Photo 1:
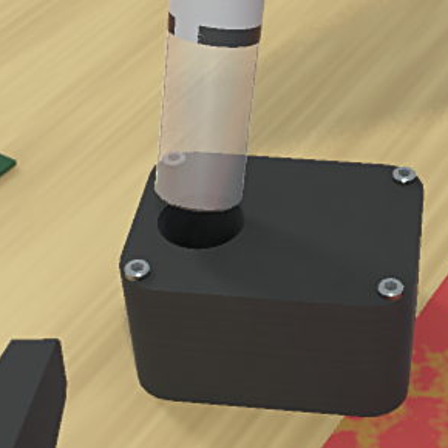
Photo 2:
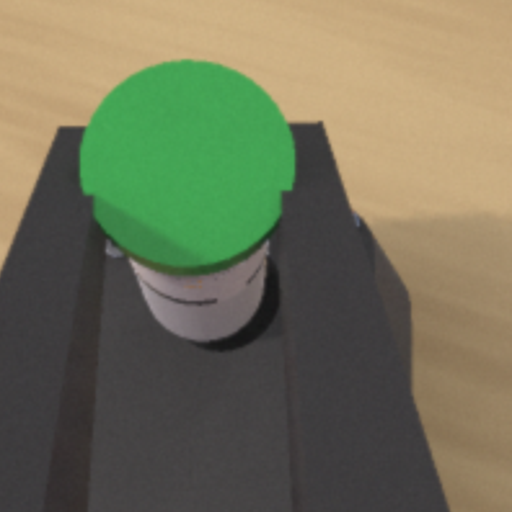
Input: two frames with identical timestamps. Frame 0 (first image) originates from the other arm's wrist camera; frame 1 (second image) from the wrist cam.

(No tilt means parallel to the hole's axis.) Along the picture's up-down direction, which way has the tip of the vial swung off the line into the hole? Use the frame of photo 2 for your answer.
Upward
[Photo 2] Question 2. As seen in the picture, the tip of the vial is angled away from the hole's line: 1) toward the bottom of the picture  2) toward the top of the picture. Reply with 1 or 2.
2
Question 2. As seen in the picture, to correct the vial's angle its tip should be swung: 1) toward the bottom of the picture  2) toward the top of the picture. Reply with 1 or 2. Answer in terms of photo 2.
1
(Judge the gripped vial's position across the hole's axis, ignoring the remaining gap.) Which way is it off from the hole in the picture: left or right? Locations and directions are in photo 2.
Left
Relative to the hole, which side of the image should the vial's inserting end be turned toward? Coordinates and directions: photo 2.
Right
